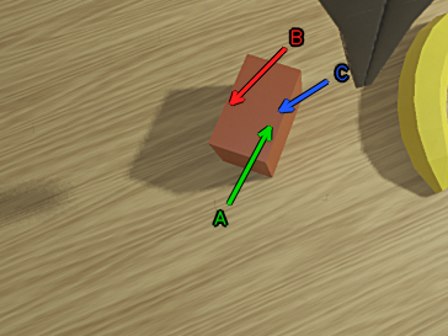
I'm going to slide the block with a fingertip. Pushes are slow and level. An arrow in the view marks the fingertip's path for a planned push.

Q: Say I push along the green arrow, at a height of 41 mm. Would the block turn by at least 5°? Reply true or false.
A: true
